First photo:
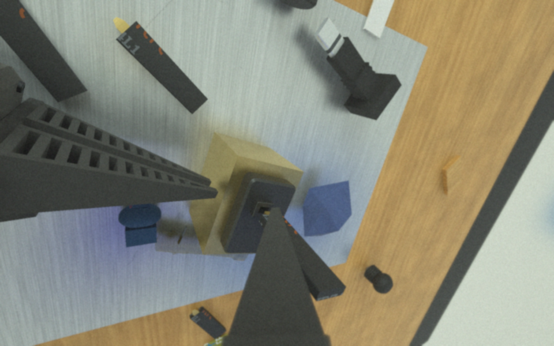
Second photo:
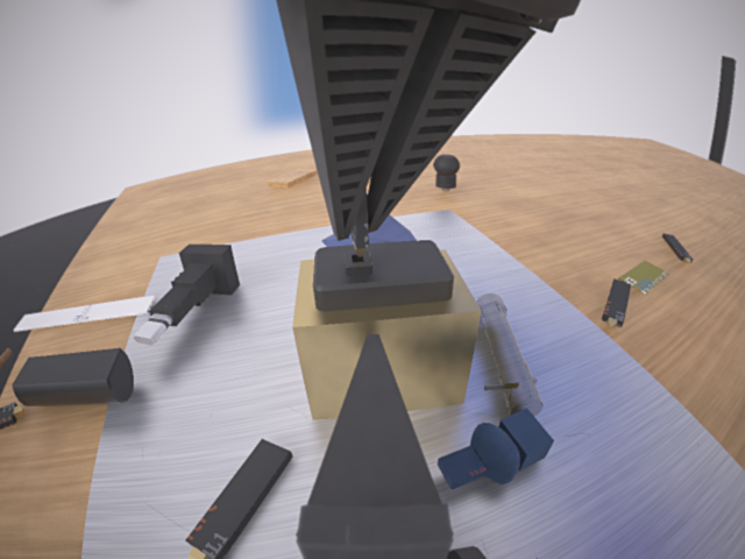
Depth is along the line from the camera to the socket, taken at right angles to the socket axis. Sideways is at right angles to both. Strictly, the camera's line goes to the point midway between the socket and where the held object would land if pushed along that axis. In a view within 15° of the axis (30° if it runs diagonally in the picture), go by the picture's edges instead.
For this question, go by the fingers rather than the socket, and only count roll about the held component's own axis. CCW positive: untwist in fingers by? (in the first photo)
+20°
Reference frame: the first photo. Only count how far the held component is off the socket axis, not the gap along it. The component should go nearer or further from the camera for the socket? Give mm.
Nearer, 2.4 mm.
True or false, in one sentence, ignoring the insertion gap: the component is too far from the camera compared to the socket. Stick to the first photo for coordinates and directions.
True, it is too far from the camera.
